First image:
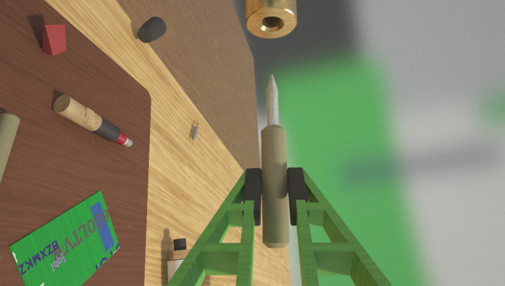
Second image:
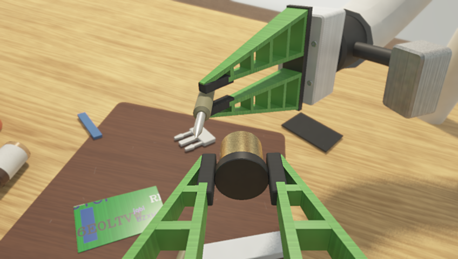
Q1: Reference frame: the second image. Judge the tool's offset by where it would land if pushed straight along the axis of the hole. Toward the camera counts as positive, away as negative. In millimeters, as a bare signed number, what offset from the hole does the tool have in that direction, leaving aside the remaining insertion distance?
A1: -4
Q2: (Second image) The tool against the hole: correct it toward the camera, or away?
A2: toward the camera
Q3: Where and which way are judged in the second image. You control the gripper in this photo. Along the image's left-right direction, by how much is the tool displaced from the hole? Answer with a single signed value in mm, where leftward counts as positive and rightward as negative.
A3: +23 mm
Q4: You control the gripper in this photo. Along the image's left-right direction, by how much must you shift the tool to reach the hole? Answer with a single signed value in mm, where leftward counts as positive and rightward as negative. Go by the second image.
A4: -23 mm
